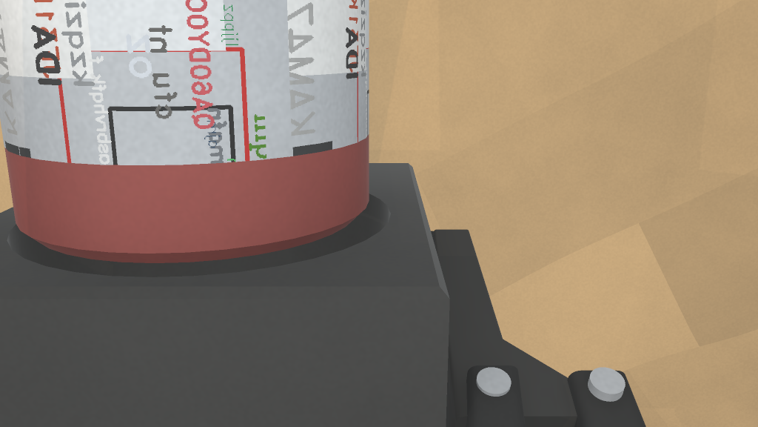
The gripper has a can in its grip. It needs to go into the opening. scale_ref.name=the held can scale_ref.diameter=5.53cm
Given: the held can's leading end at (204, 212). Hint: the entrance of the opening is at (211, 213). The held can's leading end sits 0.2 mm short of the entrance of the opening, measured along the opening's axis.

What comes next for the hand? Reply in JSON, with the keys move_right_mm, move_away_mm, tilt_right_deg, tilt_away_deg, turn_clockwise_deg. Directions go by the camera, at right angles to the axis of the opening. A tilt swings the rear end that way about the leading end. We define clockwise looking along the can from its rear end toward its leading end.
{"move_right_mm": 1.2, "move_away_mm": -0.5, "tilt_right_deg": 0, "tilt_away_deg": 0, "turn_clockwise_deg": 0}

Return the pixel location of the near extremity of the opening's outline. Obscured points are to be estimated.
(216, 274)

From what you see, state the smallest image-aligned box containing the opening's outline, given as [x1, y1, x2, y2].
[8, 176, 389, 276]

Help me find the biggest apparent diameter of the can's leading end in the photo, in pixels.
323

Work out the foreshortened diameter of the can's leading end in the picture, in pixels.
80

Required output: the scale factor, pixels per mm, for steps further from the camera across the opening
1.5

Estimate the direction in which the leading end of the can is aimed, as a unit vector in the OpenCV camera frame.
[0.00, 0.97, 0.26]

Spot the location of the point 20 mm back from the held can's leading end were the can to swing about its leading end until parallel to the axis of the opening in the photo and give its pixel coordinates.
(195, 91)

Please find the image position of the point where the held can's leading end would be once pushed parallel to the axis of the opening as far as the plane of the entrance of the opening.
(204, 213)

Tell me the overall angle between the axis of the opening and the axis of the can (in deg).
0

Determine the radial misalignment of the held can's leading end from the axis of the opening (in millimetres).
1.2
